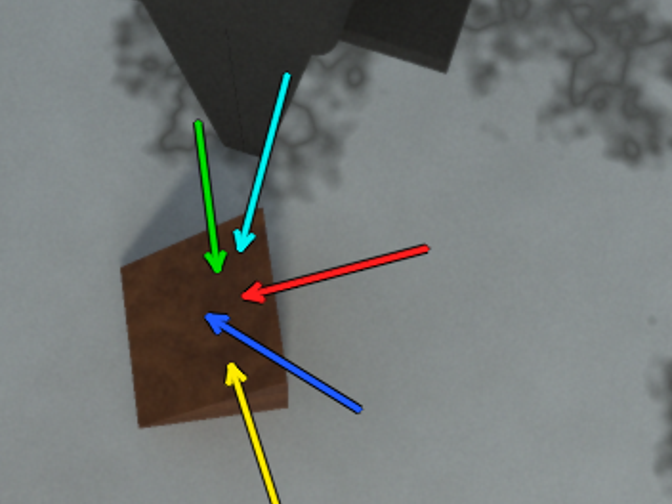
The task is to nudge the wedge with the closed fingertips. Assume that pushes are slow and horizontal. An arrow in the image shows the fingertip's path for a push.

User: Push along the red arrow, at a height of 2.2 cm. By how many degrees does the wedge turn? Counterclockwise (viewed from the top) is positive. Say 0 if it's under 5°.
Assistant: 18

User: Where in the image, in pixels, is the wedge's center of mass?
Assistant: [222, 324]

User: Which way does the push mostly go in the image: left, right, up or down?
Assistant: left

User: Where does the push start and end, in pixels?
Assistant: From [425, 248] to [245, 296]
